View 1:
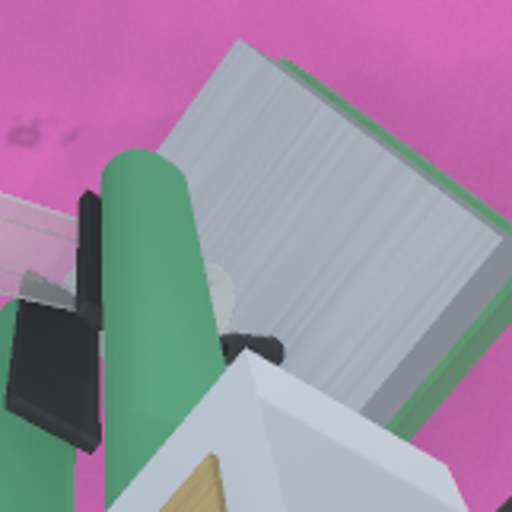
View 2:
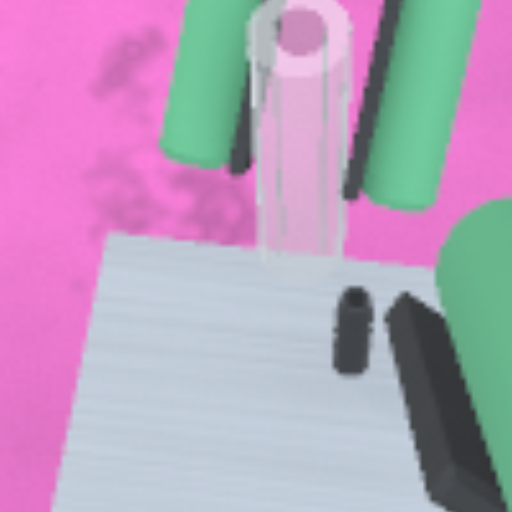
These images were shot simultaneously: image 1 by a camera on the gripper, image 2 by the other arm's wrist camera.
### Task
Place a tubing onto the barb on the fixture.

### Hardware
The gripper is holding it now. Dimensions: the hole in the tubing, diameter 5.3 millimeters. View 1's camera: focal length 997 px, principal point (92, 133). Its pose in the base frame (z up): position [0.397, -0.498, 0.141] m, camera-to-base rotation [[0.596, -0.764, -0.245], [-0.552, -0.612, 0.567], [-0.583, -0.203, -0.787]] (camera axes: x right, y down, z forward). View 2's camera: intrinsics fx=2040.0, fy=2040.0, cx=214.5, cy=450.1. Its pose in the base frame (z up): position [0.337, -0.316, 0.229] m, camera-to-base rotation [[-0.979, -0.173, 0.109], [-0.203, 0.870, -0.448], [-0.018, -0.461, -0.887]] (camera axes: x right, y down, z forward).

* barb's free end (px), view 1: (221, 349)
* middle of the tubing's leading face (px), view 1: (204, 301)
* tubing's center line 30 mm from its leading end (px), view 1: (45, 256)
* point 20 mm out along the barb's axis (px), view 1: (144, 343)
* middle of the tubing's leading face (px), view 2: (301, 247)
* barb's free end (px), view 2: (355, 299)
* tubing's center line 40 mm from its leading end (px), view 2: (300, 72)
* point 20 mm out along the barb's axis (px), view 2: (363, 207)
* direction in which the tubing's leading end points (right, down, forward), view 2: [0.04, 0.34, 0.94]
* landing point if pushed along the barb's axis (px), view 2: (299, 299)
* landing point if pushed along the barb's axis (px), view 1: (246, 307)
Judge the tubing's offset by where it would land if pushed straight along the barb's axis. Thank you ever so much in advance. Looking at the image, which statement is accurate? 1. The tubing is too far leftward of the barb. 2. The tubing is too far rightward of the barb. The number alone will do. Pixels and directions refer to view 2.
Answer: 1
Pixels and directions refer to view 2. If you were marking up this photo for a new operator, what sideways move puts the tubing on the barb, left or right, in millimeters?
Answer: Right, 6.9 mm
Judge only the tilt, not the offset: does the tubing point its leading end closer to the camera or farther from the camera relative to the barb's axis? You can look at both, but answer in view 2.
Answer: farther
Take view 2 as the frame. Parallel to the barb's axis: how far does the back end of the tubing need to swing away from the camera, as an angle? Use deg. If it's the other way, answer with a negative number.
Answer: 8
